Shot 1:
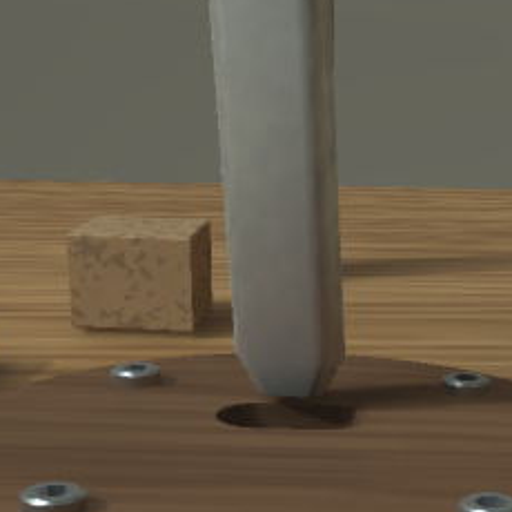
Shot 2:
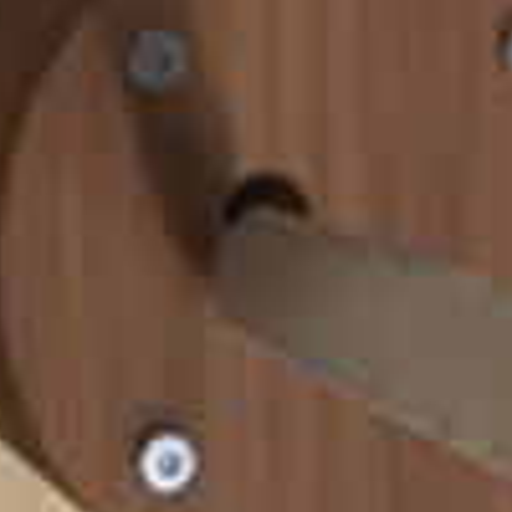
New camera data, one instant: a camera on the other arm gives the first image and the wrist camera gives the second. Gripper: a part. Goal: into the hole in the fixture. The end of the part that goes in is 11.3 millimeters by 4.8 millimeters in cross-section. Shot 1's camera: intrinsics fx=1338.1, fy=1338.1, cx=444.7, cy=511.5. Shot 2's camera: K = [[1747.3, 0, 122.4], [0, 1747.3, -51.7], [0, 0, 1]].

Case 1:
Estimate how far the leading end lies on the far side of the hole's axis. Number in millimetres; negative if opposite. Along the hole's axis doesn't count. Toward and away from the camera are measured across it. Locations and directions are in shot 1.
4.2

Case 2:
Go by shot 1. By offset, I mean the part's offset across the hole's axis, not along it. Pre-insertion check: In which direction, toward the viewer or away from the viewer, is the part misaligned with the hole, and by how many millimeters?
Away from the viewer, 4.2 mm

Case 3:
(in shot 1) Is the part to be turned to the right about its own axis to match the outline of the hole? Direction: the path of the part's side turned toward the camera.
Yes

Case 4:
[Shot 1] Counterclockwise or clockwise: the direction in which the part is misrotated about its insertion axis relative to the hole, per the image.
clockwise

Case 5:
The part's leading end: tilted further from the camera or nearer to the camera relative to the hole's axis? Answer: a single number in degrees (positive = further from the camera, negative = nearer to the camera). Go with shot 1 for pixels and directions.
2

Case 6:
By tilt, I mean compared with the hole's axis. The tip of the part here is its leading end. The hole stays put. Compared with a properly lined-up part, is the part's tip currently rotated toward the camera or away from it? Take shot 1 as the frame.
The tip is rotated 2° away from the camera.

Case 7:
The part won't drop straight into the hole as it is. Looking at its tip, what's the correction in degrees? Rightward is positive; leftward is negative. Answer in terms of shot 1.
-3°
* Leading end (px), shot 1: [292, 391]
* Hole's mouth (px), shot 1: [292, 416]
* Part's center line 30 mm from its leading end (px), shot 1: [274, 80]
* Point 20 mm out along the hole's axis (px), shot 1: [292, 209]
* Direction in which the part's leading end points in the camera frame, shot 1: [0.01, 0.92, 0.40]
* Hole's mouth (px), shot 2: [269, 255]
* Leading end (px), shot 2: [230, 262]
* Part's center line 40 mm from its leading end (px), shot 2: [479, 363]
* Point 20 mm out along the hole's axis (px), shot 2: [369, 283]
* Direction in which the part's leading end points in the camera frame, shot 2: [-0.35, 0.00, 0.94]
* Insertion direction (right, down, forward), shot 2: [-0.31, 0.05, 0.95]
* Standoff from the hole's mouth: 1.3 mm
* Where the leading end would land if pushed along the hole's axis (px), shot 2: [225, 261]
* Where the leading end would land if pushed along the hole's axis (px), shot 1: [292, 403]

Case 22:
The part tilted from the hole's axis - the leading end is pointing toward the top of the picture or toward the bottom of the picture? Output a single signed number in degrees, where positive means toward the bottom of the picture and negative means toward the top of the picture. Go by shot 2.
-2

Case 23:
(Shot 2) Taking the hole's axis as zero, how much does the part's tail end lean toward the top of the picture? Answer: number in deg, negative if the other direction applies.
-2
